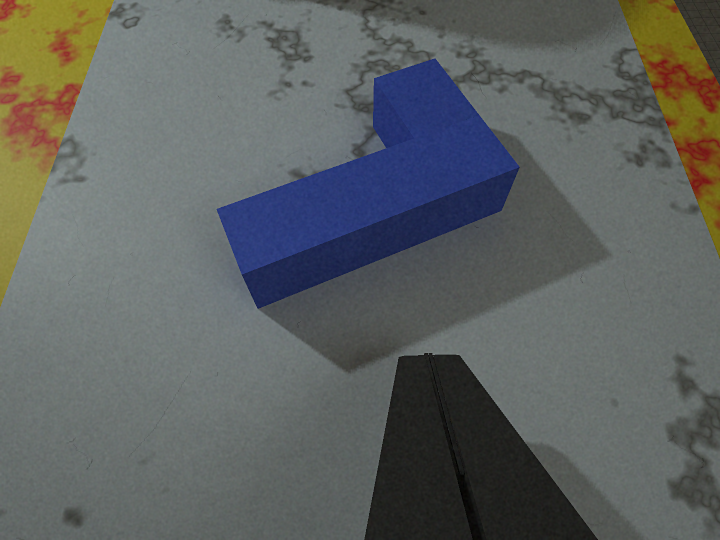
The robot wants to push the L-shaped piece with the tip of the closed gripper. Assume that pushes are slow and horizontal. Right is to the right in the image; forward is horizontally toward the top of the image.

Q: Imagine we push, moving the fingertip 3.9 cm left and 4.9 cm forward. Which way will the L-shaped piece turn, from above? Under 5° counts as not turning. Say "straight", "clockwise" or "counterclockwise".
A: clockwise
